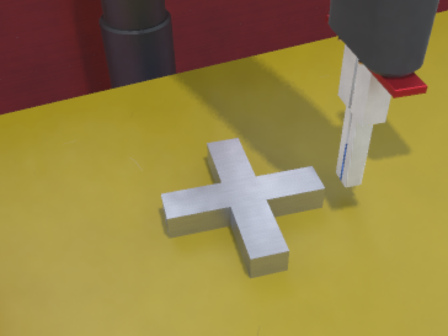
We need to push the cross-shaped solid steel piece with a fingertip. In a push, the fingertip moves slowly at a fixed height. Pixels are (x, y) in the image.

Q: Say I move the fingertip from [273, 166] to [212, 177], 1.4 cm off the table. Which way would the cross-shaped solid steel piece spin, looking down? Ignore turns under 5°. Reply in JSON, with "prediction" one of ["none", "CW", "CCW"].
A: {"prediction": "CCW"}
